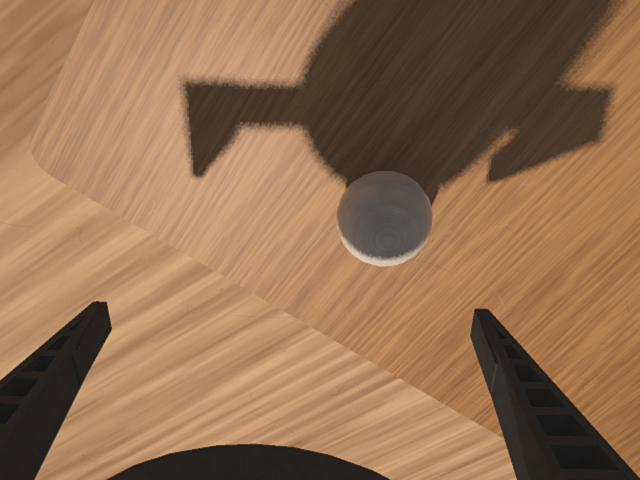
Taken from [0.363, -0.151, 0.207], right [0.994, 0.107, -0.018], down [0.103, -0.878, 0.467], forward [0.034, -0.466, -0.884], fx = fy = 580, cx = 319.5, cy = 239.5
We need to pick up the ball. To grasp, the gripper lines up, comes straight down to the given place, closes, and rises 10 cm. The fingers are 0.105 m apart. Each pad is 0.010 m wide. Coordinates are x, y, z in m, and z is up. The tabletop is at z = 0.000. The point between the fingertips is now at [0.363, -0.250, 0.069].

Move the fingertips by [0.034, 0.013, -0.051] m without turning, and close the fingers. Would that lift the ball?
Yes
